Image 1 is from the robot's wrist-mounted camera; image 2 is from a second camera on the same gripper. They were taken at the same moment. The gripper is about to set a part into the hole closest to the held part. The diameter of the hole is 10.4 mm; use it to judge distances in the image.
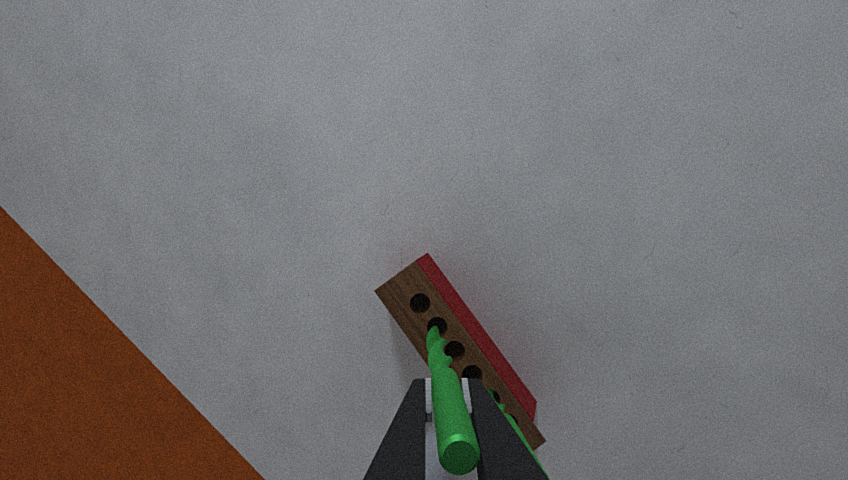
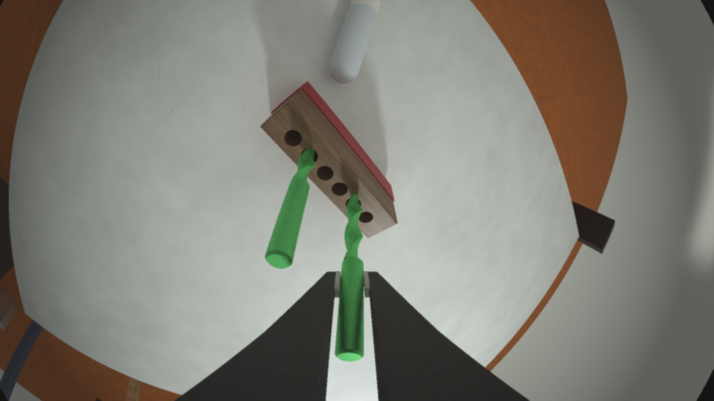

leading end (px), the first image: [435, 335]
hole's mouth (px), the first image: [437, 327]
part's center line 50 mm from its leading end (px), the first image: [442, 372]
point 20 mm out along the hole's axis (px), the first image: [438, 333]
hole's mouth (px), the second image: [353, 203]
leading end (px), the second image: [355, 199]
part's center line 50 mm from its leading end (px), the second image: [353, 252]
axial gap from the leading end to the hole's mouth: 0.7 mm
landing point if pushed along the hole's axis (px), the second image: [354, 199]
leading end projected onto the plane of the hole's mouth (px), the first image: [435, 335]
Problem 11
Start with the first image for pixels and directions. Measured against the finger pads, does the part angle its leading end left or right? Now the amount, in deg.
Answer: left, 1.6 degrees
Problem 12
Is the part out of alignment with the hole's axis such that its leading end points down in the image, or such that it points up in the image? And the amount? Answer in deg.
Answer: up, 6.3 degrees
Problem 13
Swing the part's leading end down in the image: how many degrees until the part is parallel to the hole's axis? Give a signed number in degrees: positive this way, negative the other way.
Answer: 6.3
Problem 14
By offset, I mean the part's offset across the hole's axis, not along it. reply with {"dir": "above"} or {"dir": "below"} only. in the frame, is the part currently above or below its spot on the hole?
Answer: {"dir": "below"}
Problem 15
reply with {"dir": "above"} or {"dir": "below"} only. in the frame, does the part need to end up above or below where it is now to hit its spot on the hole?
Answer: {"dir": "above"}
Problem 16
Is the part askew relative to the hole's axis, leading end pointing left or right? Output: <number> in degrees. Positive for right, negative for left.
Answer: -1.4
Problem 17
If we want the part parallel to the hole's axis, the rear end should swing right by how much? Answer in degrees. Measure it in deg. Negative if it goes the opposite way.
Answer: -1.4
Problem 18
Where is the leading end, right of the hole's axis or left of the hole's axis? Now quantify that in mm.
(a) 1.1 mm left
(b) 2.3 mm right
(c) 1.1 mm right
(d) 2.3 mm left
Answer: a
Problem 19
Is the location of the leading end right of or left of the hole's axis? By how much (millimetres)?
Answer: left, 1.1 mm
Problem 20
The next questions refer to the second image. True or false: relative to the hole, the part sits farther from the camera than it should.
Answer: False
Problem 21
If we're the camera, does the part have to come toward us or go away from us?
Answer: away from us
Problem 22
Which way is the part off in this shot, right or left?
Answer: It's off to the right.
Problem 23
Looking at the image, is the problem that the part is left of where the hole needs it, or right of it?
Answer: It's right of it.
